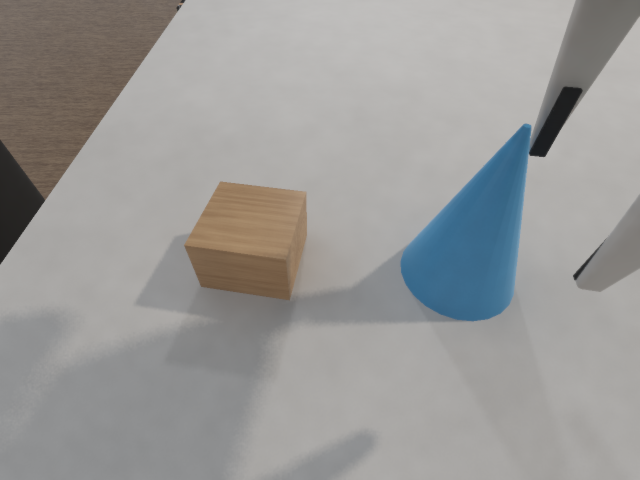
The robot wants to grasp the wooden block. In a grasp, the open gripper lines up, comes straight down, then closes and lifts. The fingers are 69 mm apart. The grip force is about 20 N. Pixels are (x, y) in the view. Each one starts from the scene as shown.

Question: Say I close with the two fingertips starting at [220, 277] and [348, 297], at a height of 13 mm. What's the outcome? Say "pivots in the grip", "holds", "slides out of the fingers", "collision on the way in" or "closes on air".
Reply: collision on the way in

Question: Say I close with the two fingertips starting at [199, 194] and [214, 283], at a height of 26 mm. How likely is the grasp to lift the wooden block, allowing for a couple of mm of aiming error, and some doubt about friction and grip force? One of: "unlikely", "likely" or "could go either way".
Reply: unlikely

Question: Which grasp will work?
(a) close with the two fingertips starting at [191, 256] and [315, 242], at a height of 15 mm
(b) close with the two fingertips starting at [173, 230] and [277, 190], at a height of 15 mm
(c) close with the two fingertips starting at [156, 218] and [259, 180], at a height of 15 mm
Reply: (a)
